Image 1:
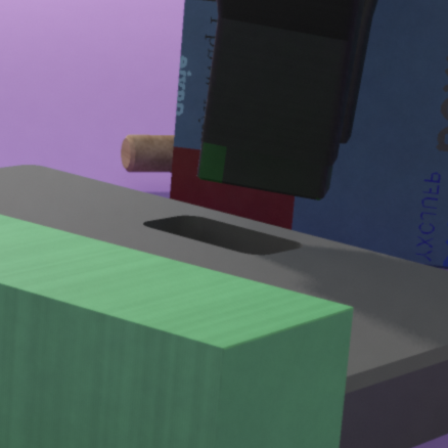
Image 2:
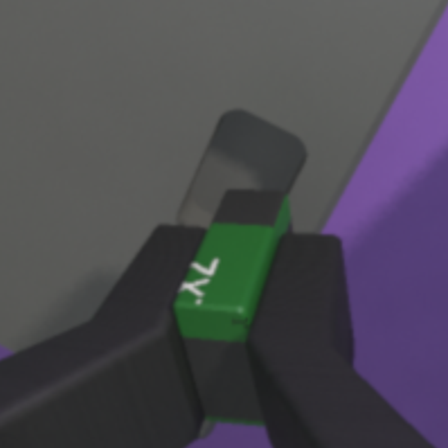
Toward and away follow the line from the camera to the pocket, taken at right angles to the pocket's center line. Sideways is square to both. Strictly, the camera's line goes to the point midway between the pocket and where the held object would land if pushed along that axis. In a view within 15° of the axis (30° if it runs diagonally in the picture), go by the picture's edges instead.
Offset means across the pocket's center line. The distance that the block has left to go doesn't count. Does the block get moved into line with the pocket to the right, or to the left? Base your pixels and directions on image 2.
left
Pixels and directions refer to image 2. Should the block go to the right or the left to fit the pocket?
It should go to the left.
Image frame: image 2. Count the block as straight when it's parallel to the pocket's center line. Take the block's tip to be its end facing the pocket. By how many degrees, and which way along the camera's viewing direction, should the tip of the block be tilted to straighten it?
4° away from the camera
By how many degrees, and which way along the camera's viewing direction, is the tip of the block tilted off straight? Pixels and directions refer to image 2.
4° toward the camera
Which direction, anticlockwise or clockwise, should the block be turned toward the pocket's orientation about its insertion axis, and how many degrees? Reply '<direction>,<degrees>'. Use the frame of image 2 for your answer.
clockwise,29
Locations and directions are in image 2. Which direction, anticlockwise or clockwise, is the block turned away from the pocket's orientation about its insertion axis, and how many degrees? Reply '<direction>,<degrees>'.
anticlockwise,29
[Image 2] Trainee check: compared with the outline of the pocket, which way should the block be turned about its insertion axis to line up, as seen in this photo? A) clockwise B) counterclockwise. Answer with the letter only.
A
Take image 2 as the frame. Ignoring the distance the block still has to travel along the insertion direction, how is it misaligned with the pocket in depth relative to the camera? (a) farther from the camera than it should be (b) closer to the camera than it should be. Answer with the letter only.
a
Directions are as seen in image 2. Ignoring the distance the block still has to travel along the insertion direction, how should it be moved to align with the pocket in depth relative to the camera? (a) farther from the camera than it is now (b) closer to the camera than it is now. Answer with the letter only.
b
